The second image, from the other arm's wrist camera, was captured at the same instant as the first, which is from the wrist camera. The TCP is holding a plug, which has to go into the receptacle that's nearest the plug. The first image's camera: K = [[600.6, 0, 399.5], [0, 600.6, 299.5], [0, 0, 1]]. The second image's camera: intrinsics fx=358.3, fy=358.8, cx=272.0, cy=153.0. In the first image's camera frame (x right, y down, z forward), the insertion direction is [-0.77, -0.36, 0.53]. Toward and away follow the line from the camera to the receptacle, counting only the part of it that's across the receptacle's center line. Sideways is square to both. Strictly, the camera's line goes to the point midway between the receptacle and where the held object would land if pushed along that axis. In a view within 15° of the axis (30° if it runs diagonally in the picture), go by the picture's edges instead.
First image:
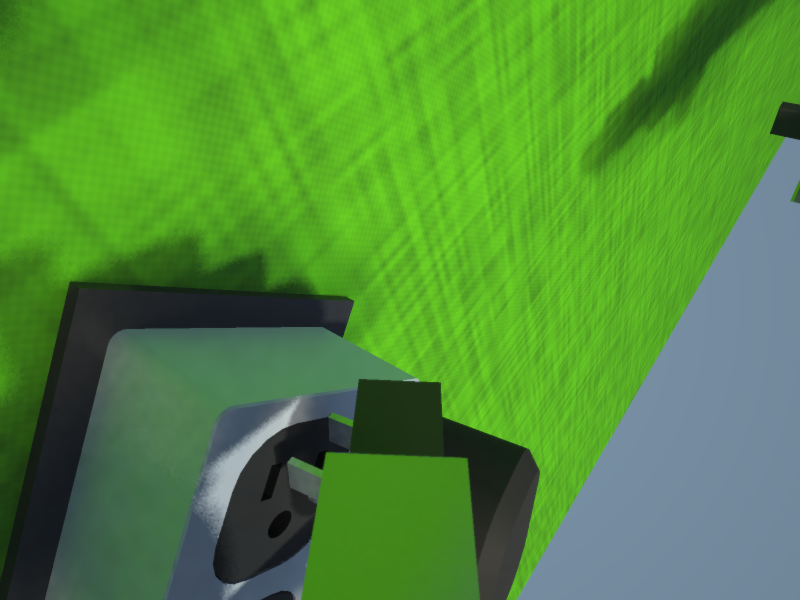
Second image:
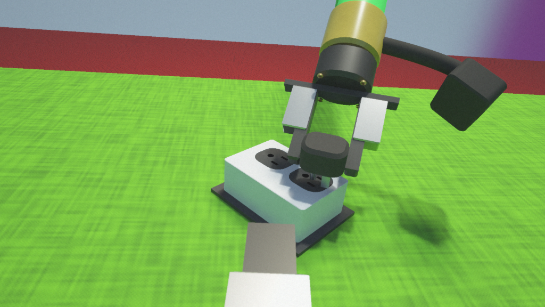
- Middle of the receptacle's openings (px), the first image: [288, 498]
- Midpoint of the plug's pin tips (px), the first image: [311, 467]
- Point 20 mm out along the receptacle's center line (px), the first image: [364, 558]
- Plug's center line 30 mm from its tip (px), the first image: [458, 533]
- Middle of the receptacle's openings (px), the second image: [310, 178]
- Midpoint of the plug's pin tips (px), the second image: [319, 180]
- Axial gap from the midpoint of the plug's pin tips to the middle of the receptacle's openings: 3.1 mm
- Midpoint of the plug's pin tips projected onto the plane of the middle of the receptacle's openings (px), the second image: [319, 183]
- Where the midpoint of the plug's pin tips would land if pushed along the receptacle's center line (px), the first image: [300, 458]
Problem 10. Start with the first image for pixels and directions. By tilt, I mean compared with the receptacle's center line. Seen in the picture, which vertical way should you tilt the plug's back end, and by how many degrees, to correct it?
Down, 10°
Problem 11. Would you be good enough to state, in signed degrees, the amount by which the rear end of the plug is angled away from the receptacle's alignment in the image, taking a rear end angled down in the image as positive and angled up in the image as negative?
-10°
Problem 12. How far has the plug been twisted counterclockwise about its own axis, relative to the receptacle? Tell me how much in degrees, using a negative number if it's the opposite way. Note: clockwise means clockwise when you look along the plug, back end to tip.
27
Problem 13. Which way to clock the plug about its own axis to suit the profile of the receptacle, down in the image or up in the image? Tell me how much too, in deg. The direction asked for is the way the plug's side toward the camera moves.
Up, 27°
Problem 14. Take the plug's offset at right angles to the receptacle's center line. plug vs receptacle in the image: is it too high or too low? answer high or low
high
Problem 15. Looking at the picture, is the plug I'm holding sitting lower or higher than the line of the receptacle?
higher
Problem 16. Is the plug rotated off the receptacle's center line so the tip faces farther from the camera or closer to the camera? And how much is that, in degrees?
Closer, 6°
